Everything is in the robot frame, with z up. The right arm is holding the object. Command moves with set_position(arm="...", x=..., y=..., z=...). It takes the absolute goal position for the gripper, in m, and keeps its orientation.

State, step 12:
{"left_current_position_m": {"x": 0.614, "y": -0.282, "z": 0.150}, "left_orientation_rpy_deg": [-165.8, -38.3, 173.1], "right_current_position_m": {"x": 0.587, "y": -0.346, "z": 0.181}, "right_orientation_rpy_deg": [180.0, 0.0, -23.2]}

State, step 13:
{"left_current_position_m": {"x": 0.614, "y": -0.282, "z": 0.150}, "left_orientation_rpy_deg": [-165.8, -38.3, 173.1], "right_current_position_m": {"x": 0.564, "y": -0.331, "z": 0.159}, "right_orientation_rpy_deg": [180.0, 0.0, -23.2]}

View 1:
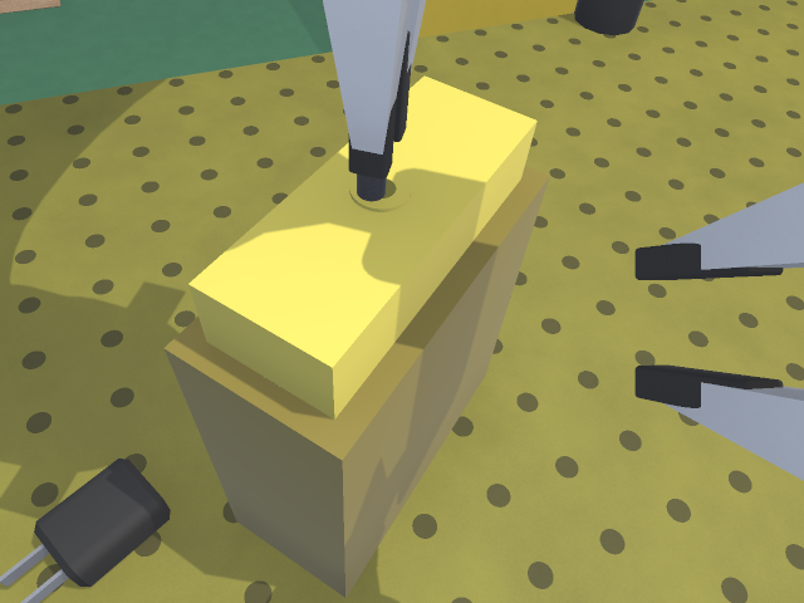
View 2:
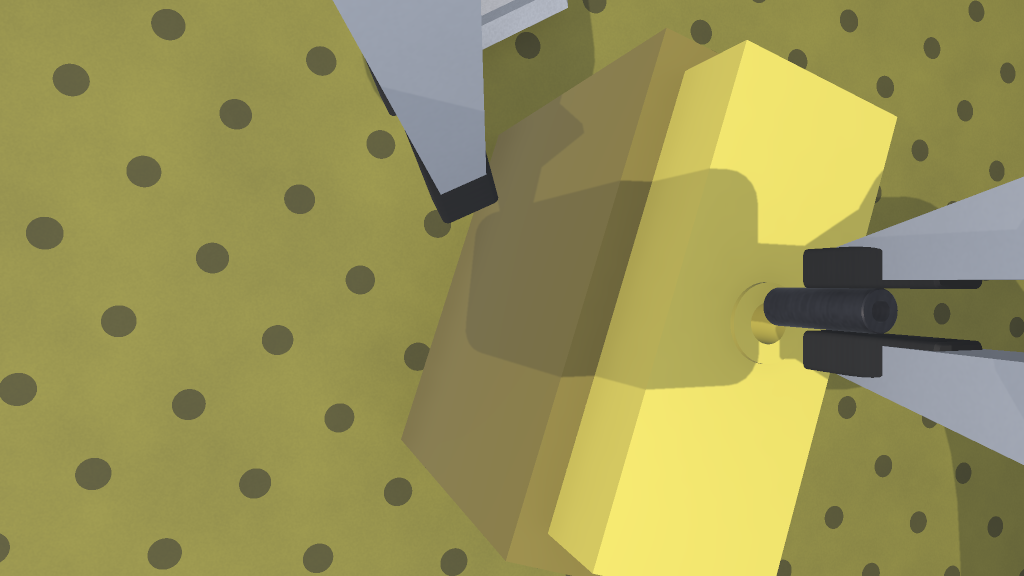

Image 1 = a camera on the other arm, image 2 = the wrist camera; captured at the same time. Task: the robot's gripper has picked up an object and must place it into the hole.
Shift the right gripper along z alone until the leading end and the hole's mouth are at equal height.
set_position(arm="right", x=0.564, y=-0.331, z=0.158)
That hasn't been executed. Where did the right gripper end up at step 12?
{"x": 0.587, "y": -0.346, "z": 0.181}
